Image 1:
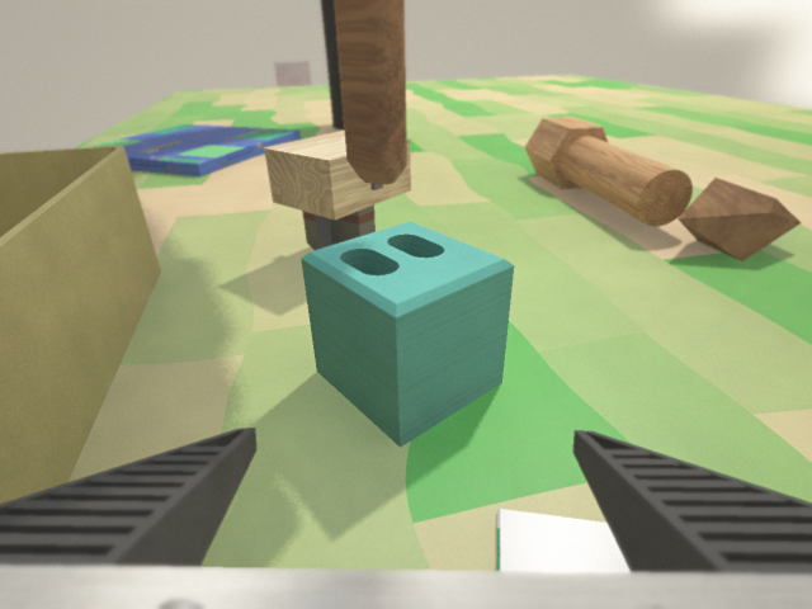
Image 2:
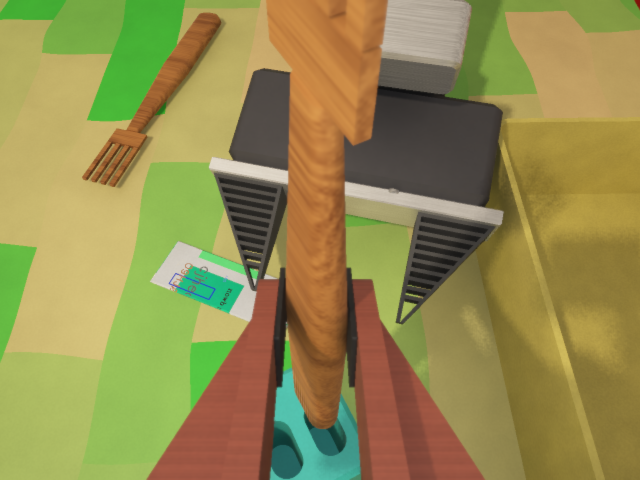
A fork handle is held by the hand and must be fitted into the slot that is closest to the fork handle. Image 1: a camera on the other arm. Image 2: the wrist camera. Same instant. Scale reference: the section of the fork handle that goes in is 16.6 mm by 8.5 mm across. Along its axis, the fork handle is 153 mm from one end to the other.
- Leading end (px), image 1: (377, 179)
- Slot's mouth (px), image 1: (369, 261)
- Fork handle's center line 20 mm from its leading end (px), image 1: (372, 83)
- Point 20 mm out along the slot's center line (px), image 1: (364, 182)
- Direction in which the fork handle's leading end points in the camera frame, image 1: [0.02, 0.87, 0.50]
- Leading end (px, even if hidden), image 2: (315, 404)
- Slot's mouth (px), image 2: (324, 427)
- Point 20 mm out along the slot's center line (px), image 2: (325, 409)
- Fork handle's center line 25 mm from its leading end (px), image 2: (315, 376)
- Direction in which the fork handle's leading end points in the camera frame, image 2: [0.00, 0.55, 0.83]
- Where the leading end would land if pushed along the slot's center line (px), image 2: (315, 423)
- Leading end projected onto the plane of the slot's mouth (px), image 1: (381, 261)
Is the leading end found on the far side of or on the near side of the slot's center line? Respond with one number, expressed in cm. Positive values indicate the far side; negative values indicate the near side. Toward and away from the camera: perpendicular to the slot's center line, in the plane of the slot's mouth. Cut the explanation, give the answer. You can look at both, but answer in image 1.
-0.07
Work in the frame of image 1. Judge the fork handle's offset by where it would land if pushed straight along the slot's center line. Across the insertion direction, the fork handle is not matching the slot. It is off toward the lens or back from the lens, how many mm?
Toward the lens, 0.7 mm.
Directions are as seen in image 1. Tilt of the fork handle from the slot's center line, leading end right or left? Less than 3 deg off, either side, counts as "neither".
neither
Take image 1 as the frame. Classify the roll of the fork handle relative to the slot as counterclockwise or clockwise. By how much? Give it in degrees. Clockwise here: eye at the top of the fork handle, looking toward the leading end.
Counterclockwise, 2 deg
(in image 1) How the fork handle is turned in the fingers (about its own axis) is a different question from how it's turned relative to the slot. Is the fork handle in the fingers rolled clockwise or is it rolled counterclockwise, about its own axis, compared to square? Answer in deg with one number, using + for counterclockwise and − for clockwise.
28
